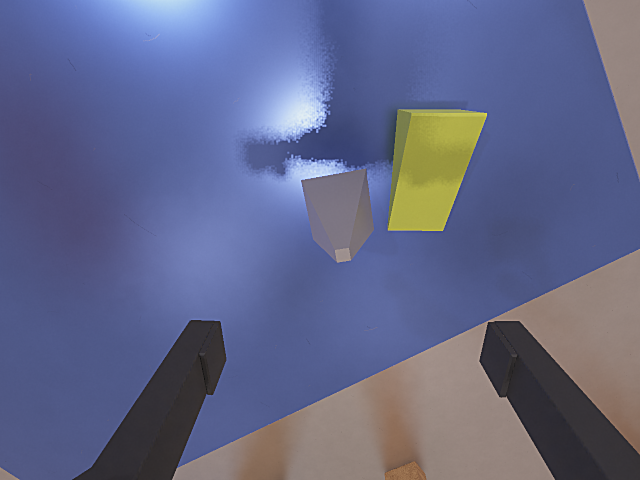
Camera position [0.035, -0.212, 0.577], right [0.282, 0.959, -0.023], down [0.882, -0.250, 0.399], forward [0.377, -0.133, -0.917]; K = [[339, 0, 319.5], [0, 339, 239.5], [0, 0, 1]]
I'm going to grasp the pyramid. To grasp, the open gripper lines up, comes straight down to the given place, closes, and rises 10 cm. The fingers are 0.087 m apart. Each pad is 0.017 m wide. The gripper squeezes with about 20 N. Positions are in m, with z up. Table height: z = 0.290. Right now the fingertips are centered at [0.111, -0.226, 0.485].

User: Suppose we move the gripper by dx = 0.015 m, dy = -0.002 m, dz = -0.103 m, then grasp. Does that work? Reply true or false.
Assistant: true
